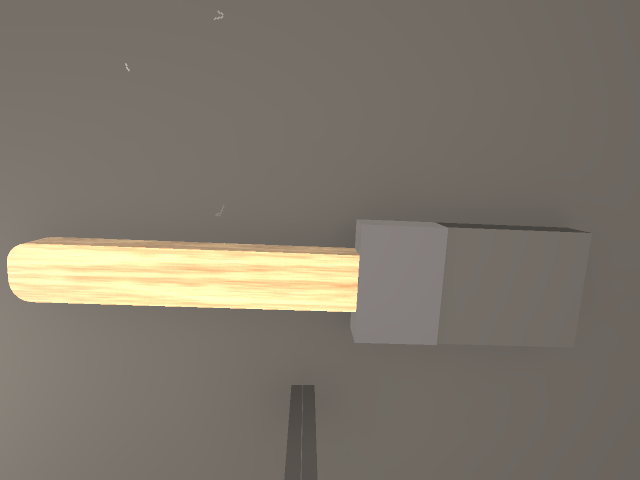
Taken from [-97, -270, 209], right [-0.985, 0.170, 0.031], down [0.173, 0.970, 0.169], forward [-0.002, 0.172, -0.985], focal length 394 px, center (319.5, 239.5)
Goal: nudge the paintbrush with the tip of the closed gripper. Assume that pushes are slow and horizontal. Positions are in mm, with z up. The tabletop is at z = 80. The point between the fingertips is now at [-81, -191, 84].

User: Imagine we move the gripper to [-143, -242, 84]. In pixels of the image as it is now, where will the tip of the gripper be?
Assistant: [464, 234]

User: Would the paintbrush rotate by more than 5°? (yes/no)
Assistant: yes

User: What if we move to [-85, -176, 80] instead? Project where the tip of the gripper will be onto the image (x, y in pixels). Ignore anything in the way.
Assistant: [321, 438]
